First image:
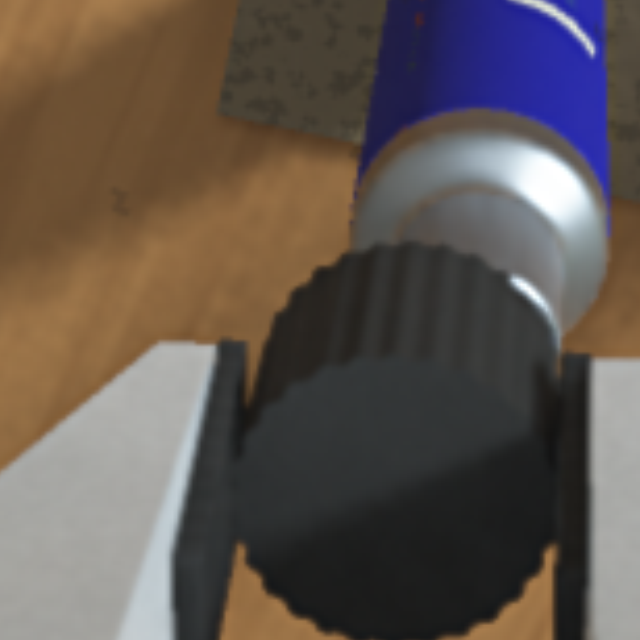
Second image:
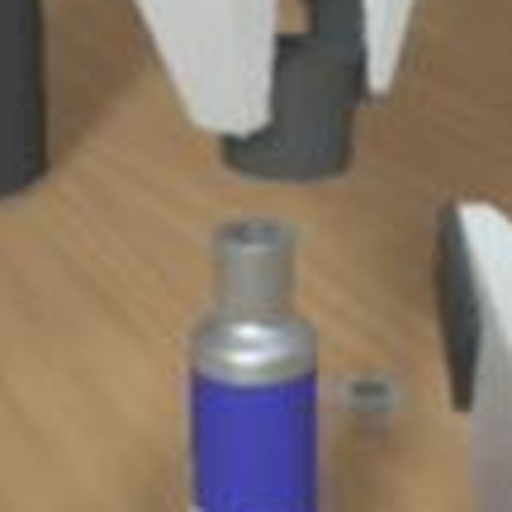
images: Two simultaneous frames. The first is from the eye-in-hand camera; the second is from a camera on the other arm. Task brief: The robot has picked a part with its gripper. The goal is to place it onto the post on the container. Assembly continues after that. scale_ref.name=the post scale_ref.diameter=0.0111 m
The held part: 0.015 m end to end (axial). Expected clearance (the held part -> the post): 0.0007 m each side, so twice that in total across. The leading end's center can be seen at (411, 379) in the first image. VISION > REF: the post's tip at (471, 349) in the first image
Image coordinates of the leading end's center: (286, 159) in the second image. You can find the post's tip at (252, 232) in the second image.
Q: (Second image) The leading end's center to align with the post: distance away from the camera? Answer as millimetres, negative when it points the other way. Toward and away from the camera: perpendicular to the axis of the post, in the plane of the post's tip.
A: -0.2
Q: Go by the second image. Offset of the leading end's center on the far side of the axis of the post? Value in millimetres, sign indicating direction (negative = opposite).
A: 0.2
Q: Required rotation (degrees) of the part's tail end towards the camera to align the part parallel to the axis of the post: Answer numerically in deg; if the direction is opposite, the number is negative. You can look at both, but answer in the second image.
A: -1
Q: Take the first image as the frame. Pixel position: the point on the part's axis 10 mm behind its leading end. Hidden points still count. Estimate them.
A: (400, 457)
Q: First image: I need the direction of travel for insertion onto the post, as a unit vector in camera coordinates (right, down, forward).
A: [-0.02, -0.37, 0.93]
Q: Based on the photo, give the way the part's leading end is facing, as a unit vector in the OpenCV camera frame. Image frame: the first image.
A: [-0.01, -0.33, 0.94]
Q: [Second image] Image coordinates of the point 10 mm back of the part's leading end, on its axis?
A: (288, 88)
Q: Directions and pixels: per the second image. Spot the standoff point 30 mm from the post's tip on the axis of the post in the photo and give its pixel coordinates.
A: (251, 16)
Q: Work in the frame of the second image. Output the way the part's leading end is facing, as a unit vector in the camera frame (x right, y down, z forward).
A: [-0.03, 0.97, 0.25]
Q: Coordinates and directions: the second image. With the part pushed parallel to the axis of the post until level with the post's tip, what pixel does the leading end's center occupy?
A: (286, 231)
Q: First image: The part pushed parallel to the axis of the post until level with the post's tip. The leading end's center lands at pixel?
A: (419, 301)
